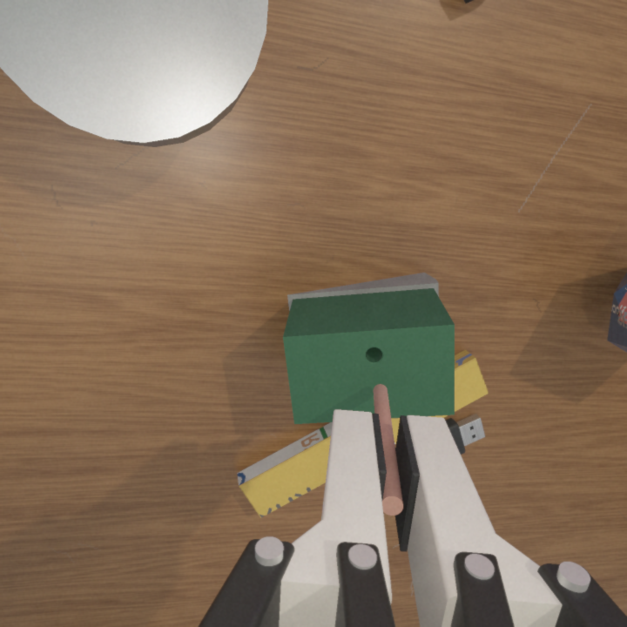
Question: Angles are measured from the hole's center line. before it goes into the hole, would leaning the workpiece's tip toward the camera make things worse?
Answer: no

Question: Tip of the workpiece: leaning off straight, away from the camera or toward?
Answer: Away

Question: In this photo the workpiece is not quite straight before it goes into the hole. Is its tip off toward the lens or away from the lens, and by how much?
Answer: Away from the lens, 7°

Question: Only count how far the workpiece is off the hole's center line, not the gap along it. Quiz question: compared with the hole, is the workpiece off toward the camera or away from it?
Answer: Away from it

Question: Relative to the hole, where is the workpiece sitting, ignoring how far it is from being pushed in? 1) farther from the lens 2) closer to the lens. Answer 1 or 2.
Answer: 1
